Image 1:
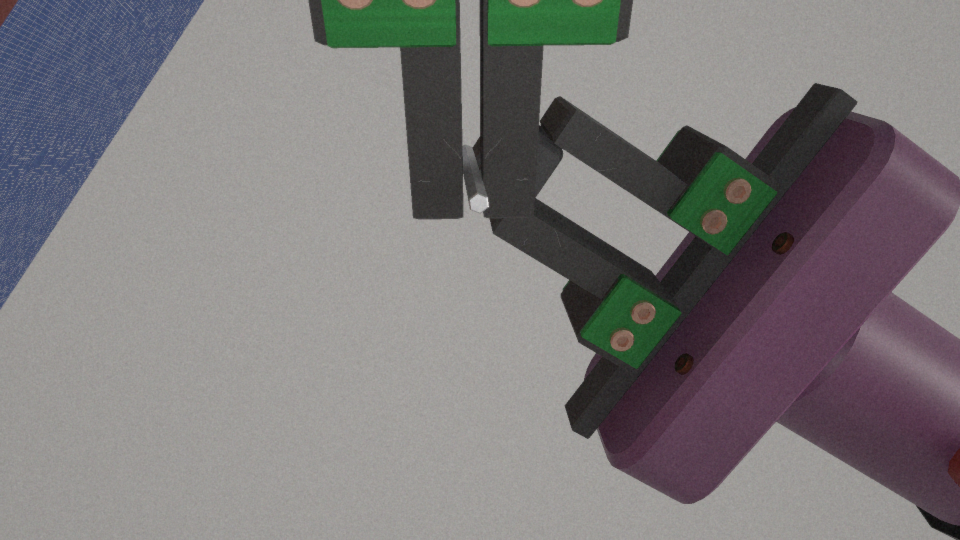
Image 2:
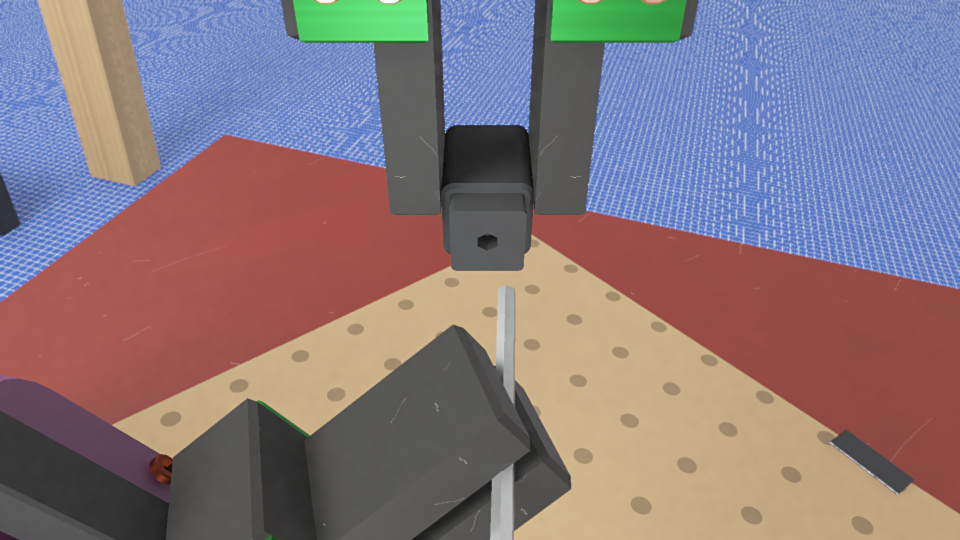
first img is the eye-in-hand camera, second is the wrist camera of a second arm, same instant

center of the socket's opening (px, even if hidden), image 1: (519, 166)
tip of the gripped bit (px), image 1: (466, 151)
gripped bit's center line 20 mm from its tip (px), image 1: (470, 169)
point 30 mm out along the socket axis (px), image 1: (531, 201)
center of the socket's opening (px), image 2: (487, 242)
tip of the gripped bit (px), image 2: (506, 291)
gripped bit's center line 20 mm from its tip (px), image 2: (505, 380)
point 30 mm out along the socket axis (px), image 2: (489, 388)
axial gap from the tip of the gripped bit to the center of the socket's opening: 0.02 cm
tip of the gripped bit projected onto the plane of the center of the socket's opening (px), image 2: (506, 290)
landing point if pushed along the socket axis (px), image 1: (466, 151)

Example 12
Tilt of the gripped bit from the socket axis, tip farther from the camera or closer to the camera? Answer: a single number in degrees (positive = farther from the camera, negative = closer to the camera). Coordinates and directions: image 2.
1

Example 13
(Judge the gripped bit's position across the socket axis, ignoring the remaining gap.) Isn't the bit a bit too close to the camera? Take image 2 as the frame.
No

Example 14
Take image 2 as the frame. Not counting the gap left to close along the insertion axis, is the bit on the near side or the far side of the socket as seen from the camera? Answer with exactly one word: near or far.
far

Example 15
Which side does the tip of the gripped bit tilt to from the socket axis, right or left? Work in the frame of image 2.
right

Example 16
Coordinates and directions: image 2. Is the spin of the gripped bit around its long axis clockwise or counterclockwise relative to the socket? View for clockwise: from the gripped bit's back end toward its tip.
counterclockwise

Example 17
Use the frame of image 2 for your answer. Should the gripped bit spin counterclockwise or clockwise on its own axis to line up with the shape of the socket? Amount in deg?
10° clockwise

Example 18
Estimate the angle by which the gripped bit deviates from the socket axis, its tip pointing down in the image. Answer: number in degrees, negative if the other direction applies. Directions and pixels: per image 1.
1

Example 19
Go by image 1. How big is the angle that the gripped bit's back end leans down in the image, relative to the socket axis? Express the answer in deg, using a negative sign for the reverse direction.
-1
